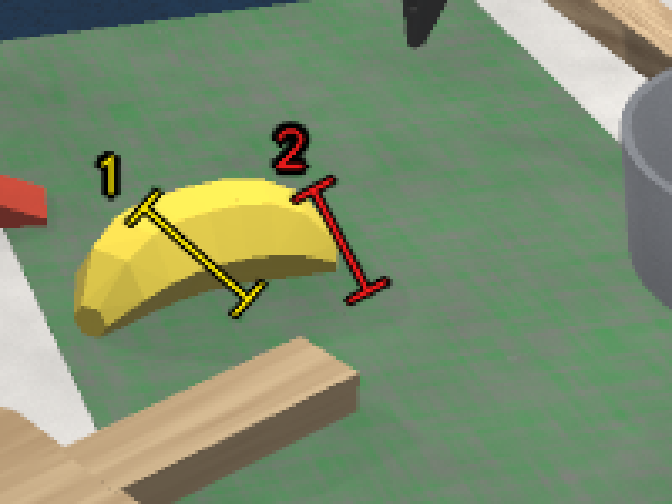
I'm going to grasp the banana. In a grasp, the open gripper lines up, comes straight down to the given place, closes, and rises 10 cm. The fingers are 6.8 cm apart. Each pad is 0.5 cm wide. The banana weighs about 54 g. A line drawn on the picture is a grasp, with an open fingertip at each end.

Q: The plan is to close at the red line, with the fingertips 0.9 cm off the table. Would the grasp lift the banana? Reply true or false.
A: false
